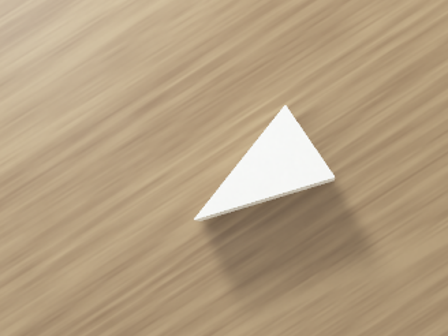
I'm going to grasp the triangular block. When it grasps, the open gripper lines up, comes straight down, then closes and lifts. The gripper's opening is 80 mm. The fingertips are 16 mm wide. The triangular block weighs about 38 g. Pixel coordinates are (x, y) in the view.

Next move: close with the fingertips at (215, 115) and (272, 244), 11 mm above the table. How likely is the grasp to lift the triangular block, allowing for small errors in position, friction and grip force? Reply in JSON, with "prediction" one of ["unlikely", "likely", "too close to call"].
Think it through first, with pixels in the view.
Way in: clear.
The fingers overlap it by 12 mm from their tips.
Width at the pads: 26 mm
Once gripped, the pads press on it about 15° from head-on.
Weight: about 38 g
Center of mass: (272, 169), 17 mm horizontally from the middle of where it's gripped
The pads can hold that.
Answer: {"prediction": "likely"}
